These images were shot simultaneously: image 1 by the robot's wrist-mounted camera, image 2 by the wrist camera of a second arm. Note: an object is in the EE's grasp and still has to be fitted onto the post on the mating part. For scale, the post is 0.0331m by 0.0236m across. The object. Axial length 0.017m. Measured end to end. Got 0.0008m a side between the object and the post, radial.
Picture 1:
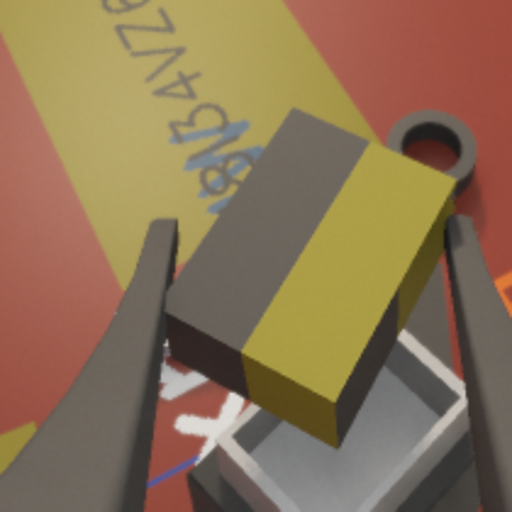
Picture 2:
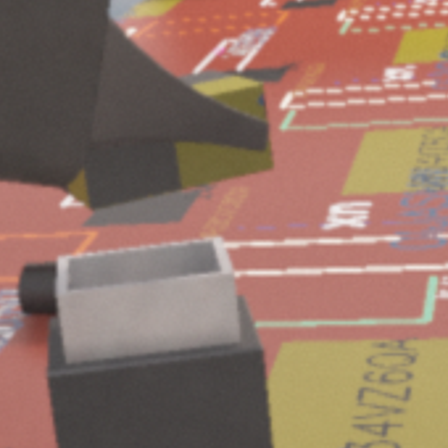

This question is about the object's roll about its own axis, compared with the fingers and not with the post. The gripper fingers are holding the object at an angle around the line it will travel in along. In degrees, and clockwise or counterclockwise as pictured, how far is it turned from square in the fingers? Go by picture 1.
30 degrees, clockwise

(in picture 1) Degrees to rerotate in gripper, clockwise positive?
-30°

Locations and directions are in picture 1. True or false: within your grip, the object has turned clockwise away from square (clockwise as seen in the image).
True

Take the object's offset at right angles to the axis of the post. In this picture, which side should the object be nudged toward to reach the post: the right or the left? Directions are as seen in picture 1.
It should be nudged toward the right.

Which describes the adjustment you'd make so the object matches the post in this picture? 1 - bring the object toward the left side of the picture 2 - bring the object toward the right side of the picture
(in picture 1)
2

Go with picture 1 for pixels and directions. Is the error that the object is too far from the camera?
Yes

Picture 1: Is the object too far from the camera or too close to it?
Too far from the camera, by 12.7 mm.

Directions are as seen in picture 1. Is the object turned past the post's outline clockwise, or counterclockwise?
counterclockwise

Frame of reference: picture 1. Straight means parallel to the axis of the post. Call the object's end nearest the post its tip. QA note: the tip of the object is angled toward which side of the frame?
Right

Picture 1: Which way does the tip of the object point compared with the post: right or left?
Right

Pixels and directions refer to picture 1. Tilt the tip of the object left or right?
Left
